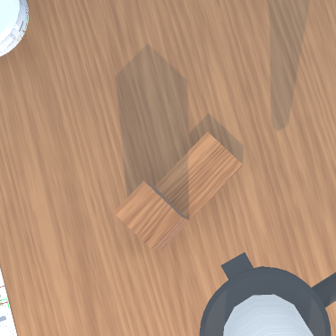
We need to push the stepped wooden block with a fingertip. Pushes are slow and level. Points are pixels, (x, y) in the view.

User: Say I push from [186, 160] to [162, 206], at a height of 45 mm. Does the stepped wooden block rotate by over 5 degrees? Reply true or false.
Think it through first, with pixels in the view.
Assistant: In the view, it goes mostly down.
The center of mass is at [164, 207].
The push's line passes through the center of mass.
Pushing down, through the center of mass, slides it with almost no turn.
Answer: false
